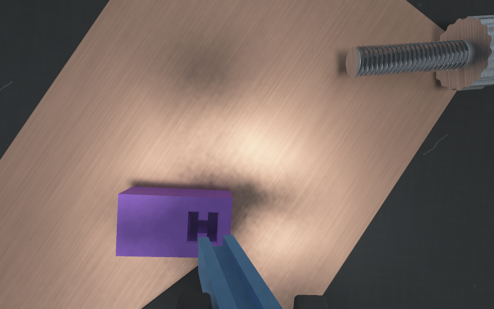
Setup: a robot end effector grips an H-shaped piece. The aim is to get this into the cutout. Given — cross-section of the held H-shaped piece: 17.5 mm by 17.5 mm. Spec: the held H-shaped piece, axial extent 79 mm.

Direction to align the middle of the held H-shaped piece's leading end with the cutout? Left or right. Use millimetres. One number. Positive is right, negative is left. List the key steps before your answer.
Tip at [215, 253], cutout at [202, 227]
Gap along the axis ≈ 38.0 mm
Pushed straight in, it lands at [216, 229]
Its miss has a component of 14.2 px right
Scale that way ≈ 1.59 px/mm
Offset = 14.2 / 1.59 = 8.9 mm
Final answer: -8.9

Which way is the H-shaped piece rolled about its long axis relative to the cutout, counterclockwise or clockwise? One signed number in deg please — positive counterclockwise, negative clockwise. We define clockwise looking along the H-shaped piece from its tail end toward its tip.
4

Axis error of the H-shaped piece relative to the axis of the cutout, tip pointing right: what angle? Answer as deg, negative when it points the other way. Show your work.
Tip at [215, 253]
30 mm back along its center line: [227, 281]
If it were straight, that would be at [214, 282]
The difference has a component of 12.9 px right
At about 2.51 px/mm, that's 12.9 / 2.51 = 5.1 mm
Its tail end leans asin(5.1 / 30) = 10° that way, so its tip points left
Final answer: -10

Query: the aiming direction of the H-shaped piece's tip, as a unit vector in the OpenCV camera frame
[-0.27, -0.05, 0.96]

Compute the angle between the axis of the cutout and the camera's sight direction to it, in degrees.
17

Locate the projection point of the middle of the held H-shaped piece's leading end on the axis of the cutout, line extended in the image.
[197, 250]

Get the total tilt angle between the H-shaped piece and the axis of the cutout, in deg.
10
